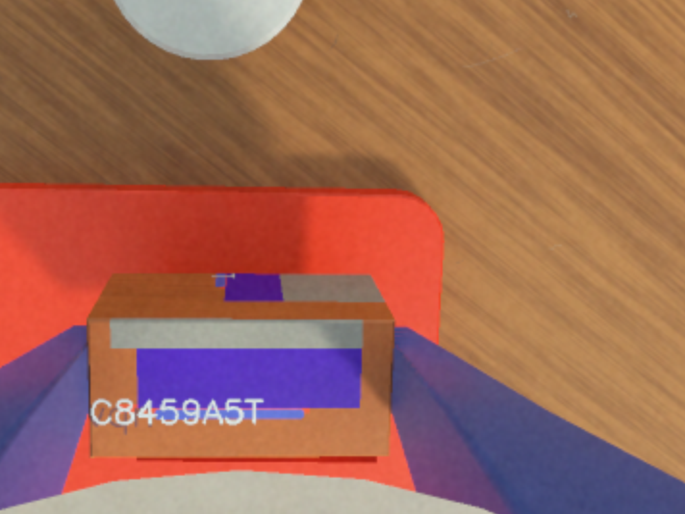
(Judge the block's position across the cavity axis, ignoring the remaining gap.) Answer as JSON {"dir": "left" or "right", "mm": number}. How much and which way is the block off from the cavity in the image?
{"dir": "left", "mm": 4.2}

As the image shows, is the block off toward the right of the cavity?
No

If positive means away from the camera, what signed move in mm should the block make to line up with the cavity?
+21.7 mm
